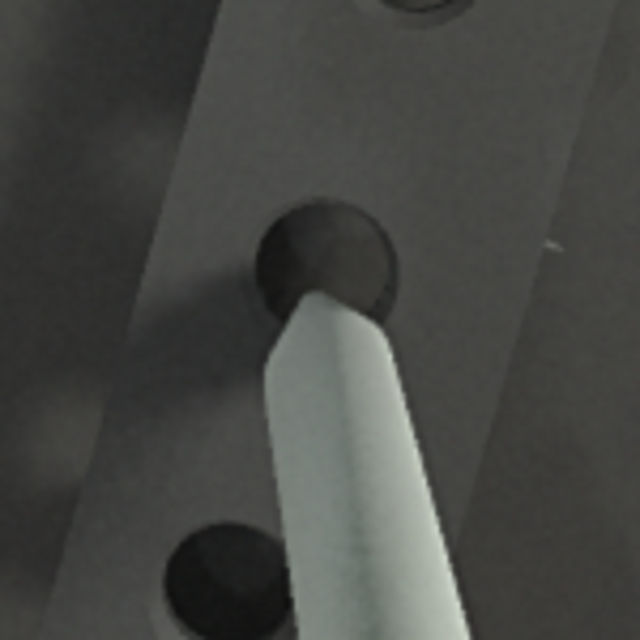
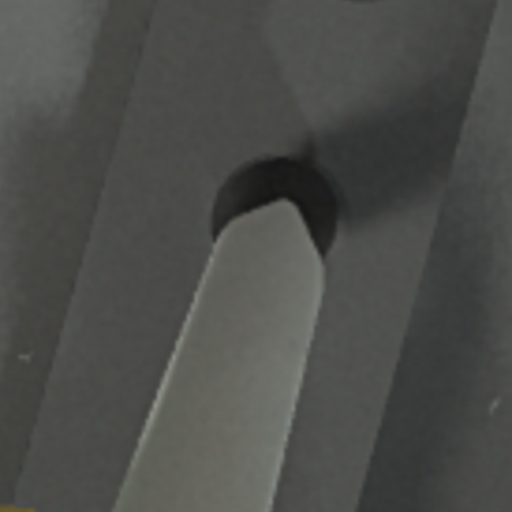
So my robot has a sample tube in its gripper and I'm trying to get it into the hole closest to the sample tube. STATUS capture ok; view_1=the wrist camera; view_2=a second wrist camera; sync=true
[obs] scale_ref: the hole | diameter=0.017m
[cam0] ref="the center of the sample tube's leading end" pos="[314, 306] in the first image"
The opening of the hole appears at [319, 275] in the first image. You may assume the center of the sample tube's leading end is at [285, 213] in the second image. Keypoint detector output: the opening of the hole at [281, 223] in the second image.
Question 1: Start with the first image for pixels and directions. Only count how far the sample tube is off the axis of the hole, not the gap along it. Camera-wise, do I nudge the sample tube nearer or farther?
nearer
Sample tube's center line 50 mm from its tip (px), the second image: [203, 477]
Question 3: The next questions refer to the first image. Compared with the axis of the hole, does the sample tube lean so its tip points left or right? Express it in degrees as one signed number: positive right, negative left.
-14
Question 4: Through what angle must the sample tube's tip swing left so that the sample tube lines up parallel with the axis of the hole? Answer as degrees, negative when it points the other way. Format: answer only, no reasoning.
-14
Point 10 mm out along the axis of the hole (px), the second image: [286, 268]
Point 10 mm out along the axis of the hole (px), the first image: [309, 323]
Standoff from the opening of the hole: 2 mm
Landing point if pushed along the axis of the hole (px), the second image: [284, 204]
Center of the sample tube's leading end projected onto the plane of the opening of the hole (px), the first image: [316, 296]
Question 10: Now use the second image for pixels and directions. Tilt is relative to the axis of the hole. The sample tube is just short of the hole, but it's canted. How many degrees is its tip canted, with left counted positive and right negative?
-14°
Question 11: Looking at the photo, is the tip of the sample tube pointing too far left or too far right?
It's pointing too far right.
